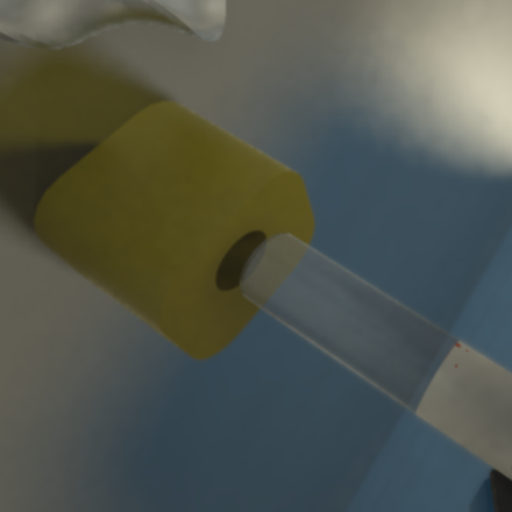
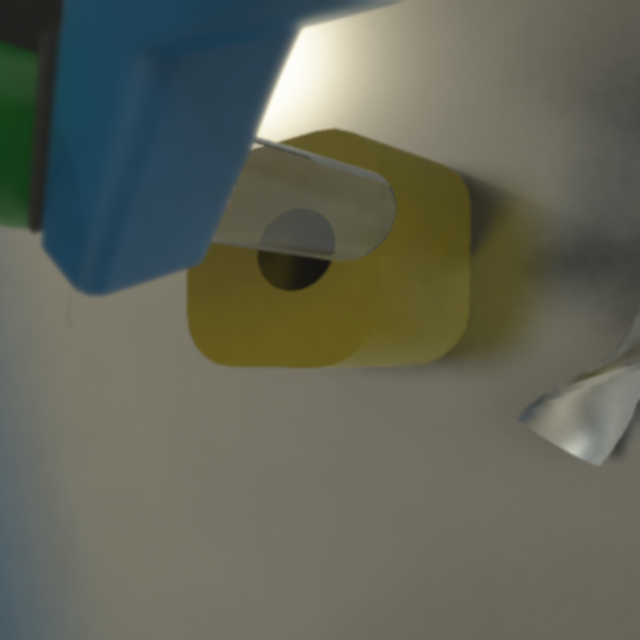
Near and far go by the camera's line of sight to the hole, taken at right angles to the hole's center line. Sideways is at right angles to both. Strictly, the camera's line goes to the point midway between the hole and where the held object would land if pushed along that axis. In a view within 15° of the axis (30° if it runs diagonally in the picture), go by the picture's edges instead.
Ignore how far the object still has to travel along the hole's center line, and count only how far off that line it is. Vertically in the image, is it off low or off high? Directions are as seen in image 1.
High

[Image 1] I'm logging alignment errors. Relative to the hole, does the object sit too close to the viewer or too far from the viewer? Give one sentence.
It sits too close to the viewer.

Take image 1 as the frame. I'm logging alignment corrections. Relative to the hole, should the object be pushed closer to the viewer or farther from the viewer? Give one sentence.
It should be pushed farther from the viewer.
